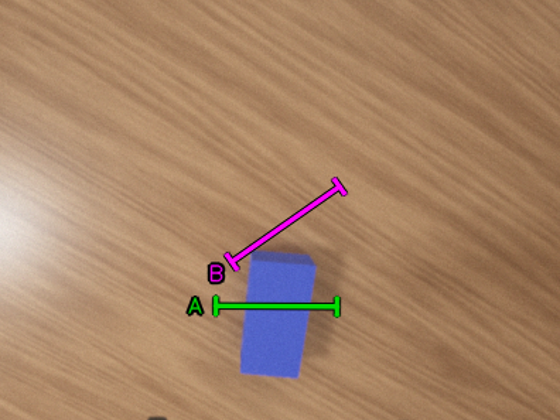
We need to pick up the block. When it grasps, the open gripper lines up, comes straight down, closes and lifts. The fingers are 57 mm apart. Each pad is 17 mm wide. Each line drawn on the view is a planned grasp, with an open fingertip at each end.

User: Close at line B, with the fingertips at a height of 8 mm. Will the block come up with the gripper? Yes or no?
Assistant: No
